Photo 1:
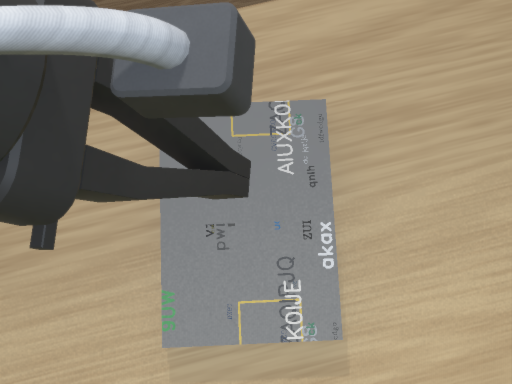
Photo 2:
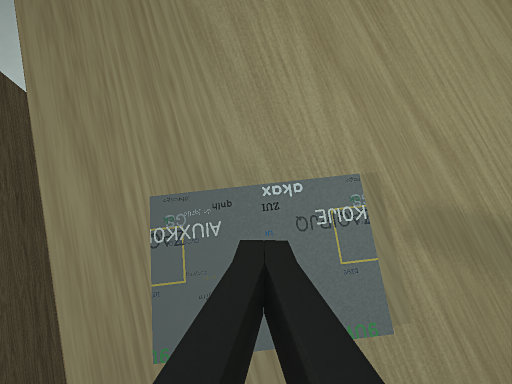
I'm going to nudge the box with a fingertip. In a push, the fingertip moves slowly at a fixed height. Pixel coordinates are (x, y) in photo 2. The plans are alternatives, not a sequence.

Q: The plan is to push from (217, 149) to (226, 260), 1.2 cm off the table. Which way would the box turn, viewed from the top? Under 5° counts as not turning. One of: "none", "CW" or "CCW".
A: CCW

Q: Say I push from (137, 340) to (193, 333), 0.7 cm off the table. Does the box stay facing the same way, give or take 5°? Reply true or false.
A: false

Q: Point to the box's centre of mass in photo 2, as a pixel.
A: (264, 261)
